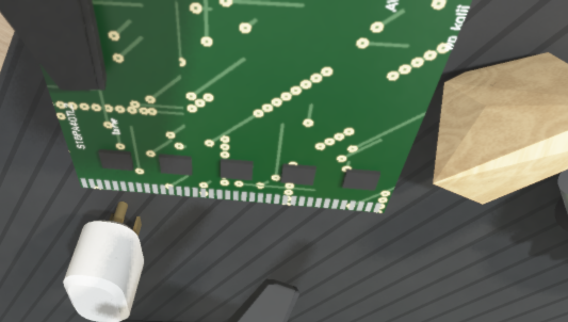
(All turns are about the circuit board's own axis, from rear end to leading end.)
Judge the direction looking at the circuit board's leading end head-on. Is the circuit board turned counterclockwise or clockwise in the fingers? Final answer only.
Counterclockwise
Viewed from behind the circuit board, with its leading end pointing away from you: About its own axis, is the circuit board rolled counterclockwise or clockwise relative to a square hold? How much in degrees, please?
Clockwise, 8.6 degrees
